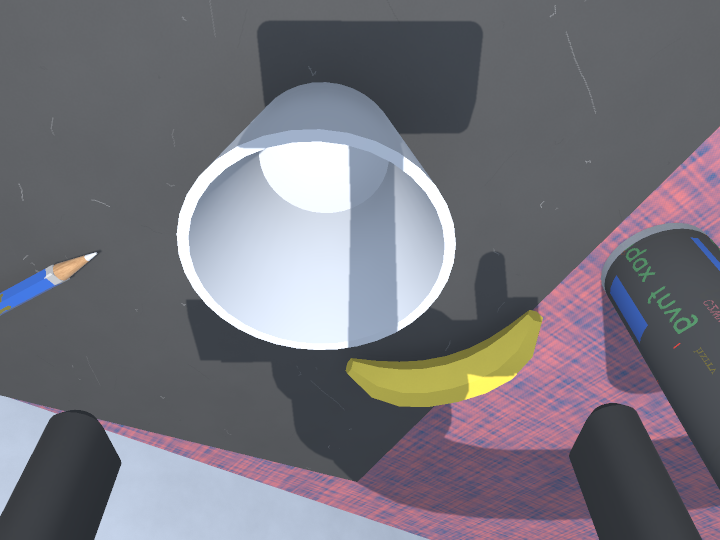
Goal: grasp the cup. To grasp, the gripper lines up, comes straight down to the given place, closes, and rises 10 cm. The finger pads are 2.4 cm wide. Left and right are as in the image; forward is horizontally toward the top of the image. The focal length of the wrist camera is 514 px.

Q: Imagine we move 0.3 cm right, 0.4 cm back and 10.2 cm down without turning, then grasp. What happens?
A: A finger hits the cup on the way in.

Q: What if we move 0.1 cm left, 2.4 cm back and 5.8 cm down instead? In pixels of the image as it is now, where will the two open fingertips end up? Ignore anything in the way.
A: (193, 322) and (495, 320)

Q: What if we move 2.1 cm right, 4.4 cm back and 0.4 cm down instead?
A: (243, 507) and (601, 501)

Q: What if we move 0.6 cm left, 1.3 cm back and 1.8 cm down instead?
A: (128, 403) and (515, 399)
